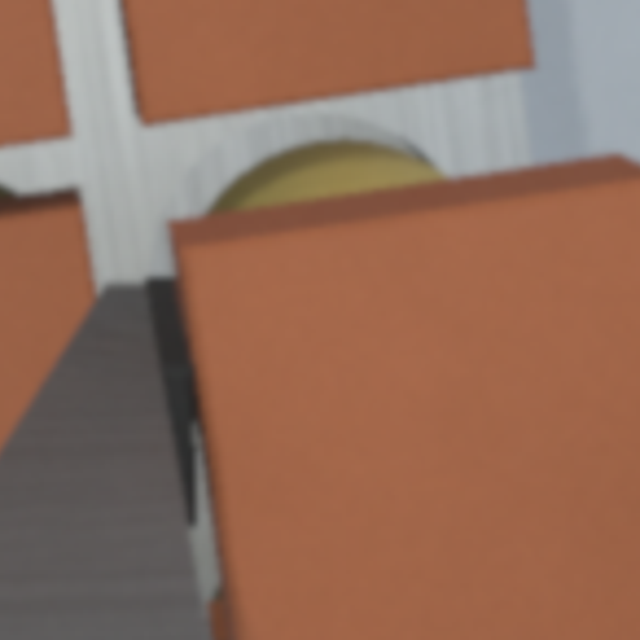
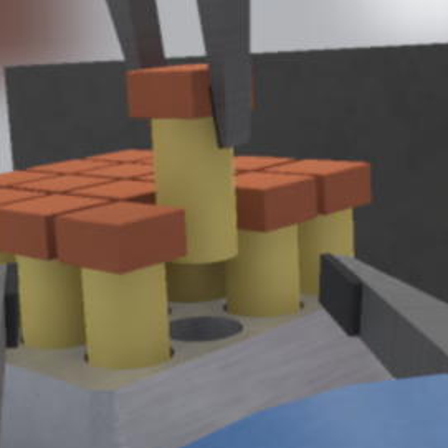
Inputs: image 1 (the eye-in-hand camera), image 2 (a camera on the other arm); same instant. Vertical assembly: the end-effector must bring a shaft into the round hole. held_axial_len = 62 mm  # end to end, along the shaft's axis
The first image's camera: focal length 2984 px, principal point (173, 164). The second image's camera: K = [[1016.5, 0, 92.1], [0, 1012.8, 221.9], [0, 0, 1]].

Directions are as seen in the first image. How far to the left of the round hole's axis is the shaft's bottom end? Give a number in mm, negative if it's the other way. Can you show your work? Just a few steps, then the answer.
Tip at (341, 303), round hole at (313, 277)
Gap along the axis ≈ 25.3 mm
Pushed straight in, it lands at (309, 262)
Its miss has a component of 4.2 px left
Scale that way ≈ 11.54 px/mm
Offset = 4.2 / 11.54 = 0.4 mm
Answer: 0.4
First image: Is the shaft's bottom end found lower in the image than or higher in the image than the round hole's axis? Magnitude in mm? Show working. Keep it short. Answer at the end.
Tip at (341, 303), round hole at (313, 277)
Gap along the axis ≈ 25.3 mm
Pushed straight in, it lands at (309, 262)
Its miss has a component of 15.1 px toward the top of the picture
Scale that way ≈ 11.49 px/mm
Offset = 15.1 / 11.49 = 1.3 mm
Answer: Higher, 1.3 mm
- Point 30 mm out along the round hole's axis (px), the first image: (352, 329)
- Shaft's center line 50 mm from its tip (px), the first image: (430, 418)
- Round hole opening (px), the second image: (200, 328)
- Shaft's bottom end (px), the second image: (198, 254)
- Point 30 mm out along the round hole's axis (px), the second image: (195, 241)
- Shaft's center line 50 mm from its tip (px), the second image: (190, 103)
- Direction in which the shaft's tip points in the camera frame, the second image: [0.07, 0.98, 0.19]
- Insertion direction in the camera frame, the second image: [0.07, 0.98, 0.19]
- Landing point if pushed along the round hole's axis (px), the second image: (202, 327)
